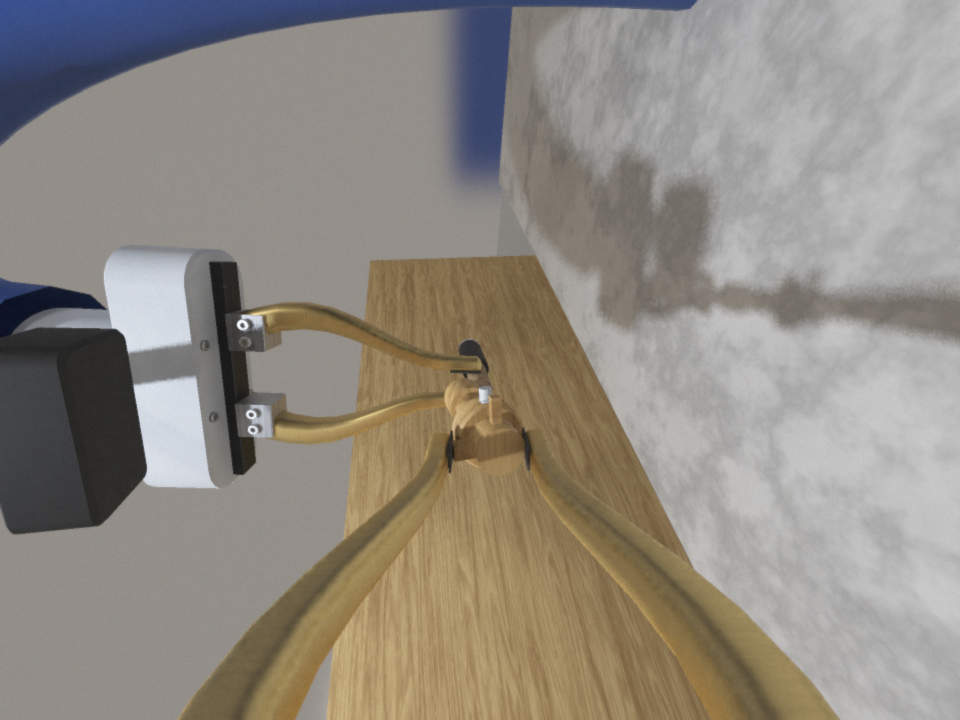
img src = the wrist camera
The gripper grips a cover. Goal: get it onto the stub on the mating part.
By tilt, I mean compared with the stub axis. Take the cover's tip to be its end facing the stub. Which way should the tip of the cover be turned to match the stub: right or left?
Right
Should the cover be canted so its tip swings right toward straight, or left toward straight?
Right
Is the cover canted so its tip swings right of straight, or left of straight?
Left
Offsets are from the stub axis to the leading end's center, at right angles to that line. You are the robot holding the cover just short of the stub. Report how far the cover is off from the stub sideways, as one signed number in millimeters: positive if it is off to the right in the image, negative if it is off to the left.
-9.2 mm
